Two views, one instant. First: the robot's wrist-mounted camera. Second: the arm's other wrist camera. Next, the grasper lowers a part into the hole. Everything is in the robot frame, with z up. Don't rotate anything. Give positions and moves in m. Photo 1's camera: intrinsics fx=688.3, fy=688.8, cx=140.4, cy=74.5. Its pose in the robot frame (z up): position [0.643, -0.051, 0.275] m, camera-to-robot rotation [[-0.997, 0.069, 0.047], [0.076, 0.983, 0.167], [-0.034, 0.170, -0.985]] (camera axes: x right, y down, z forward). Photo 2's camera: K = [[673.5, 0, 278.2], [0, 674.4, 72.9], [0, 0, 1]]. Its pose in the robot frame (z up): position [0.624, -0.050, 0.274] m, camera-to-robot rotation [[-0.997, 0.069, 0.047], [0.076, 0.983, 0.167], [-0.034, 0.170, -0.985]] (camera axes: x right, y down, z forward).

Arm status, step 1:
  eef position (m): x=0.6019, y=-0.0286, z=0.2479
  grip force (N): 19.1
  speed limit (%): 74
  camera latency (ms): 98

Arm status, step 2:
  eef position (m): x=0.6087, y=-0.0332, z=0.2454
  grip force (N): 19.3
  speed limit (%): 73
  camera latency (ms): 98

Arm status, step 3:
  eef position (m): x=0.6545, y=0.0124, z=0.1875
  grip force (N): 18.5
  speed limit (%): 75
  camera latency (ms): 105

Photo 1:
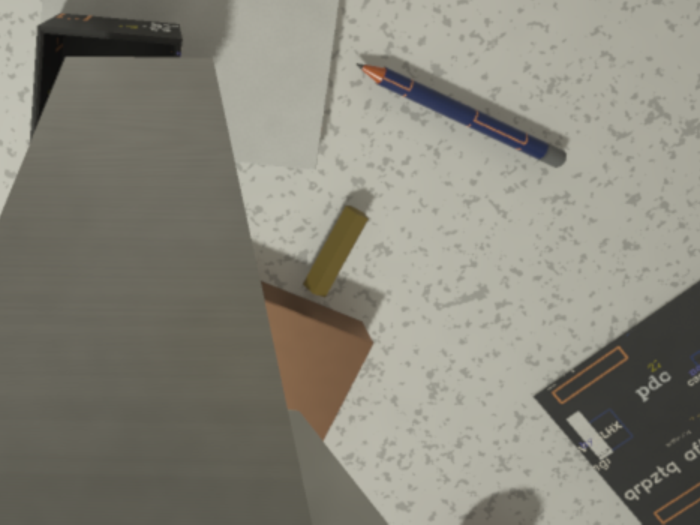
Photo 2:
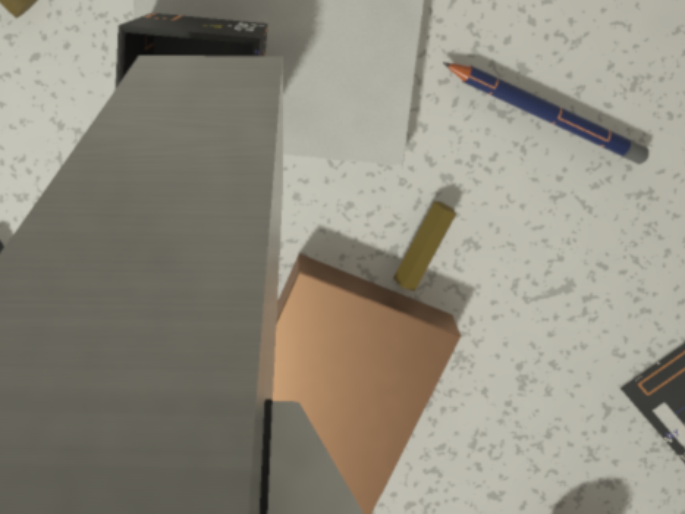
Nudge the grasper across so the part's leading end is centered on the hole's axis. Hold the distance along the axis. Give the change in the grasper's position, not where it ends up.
x=0.0119, y=-0.0026, z=0.0000
